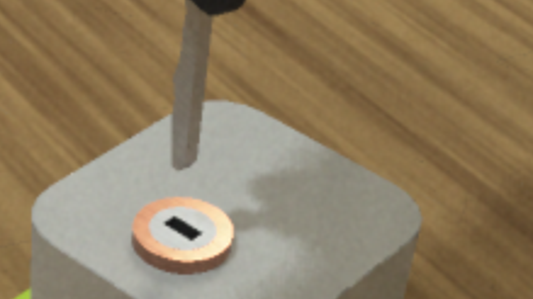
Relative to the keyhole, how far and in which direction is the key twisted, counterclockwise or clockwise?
It's twisted 18° clockwise.
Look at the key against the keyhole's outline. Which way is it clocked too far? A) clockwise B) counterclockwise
A
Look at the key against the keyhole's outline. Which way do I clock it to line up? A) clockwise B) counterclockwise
B
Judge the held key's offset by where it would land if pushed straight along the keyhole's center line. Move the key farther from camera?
No
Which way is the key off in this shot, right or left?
It's off to the left.
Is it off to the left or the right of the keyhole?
left
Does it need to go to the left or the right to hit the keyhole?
right
